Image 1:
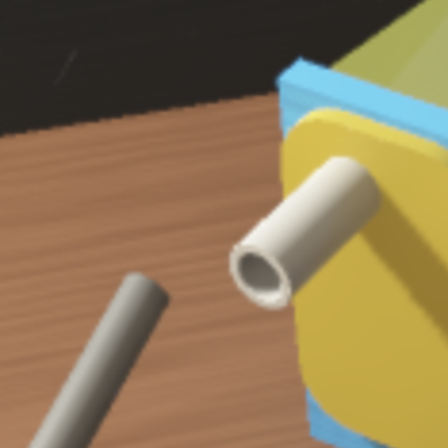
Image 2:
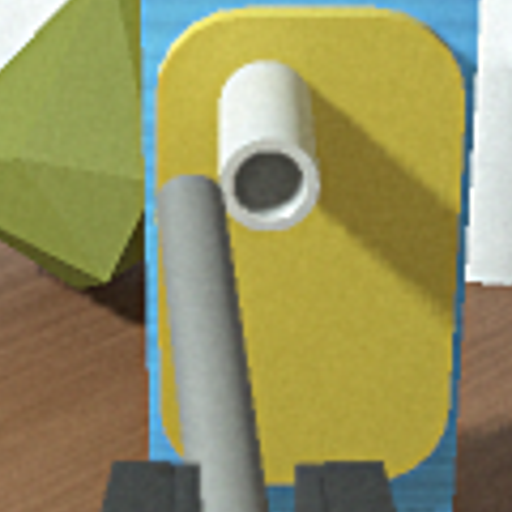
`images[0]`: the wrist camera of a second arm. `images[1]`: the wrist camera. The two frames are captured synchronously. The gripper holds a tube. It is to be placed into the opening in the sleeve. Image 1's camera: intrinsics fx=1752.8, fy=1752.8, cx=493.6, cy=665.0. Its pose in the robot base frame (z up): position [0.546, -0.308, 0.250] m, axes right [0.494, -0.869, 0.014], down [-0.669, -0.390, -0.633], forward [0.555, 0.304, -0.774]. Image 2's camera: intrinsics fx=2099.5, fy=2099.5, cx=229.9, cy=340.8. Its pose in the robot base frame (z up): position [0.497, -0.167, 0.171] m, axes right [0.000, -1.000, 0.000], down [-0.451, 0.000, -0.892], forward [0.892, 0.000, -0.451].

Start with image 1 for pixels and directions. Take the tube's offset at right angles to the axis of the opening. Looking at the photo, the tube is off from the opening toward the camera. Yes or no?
No
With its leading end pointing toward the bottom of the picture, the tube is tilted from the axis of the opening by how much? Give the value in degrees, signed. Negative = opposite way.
-16
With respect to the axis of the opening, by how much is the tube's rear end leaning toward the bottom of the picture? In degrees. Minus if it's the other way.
16
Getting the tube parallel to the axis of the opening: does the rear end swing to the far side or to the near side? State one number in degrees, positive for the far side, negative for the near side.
-11
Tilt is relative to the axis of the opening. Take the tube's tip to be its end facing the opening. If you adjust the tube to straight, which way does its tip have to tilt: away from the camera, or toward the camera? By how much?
Away from the camera, 11 degrees
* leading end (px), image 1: (148, 288)
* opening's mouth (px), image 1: (259, 276)
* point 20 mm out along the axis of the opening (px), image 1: (182, 350)
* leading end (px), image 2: (190, 199)
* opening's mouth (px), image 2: (269, 185)
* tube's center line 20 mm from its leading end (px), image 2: (206, 332)
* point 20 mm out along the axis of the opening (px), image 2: (272, 258)
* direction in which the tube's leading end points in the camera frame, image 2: [-0.10, -0.71, 0.70]
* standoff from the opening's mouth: 16 mm
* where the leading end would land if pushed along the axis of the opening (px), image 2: (192, 145)
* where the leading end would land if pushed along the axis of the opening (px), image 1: (209, 232)
